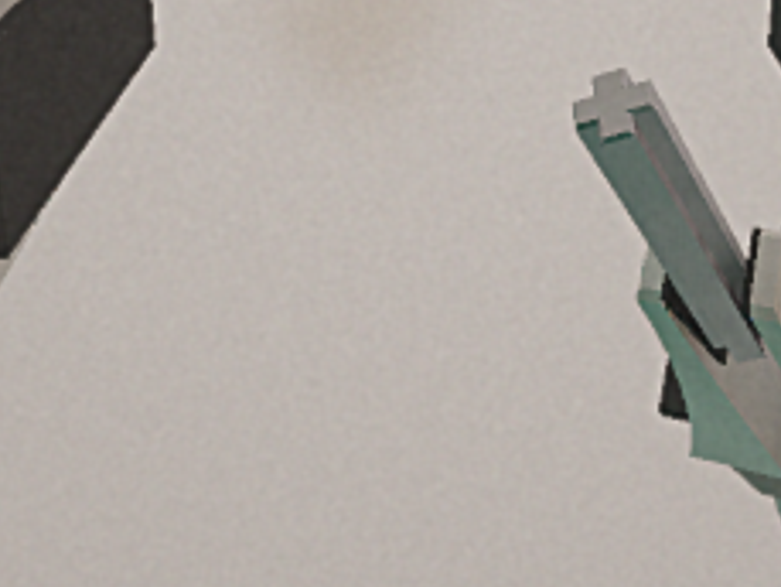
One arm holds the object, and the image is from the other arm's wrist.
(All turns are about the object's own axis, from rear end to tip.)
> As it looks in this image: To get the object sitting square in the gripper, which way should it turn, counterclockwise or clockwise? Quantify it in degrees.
Clockwise, 22°
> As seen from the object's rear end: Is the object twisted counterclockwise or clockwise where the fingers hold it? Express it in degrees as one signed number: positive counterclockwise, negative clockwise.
-22
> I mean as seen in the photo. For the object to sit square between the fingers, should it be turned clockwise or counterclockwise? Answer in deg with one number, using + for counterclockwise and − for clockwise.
-22
